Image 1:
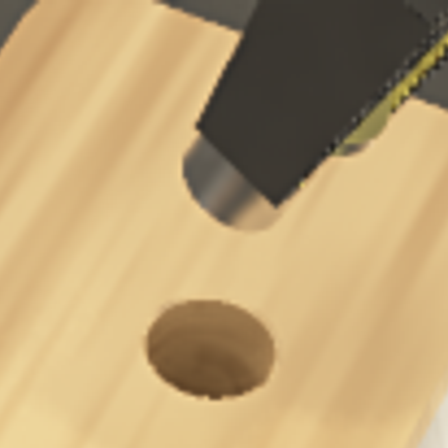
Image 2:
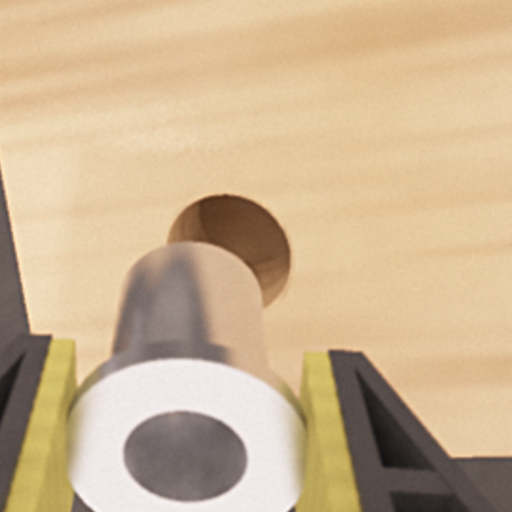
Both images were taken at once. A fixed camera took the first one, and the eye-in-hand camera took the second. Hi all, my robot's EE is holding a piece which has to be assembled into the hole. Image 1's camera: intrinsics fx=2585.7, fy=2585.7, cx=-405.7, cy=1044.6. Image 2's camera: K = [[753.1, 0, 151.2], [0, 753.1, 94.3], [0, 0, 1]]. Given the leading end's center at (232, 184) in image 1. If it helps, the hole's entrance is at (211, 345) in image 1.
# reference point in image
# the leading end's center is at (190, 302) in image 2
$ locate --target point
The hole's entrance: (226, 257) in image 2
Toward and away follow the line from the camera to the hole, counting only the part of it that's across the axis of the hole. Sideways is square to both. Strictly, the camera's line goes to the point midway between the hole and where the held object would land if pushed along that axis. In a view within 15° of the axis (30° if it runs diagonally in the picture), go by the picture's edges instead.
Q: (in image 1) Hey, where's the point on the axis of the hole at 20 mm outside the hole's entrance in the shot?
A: (247, 226)

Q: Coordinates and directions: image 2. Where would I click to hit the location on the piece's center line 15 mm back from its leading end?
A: (185, 430)

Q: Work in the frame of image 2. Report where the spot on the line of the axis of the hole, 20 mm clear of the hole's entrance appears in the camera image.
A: (193, 319)

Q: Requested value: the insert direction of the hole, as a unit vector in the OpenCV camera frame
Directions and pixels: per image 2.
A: [0.26, -0.10, 0.96]

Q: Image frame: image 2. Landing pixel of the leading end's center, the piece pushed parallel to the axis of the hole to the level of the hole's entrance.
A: (230, 231)

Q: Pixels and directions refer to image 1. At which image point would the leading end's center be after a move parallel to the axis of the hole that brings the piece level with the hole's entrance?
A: (190, 330)

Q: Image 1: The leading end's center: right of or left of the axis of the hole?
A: left

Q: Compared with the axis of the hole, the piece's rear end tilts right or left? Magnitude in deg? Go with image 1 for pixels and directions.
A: right, 19.7°

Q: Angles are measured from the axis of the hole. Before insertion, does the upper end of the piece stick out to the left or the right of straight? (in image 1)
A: right

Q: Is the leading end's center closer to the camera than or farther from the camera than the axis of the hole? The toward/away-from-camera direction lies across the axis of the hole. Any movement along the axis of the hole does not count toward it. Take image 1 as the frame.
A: farther

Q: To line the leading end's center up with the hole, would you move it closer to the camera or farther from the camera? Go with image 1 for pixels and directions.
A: closer
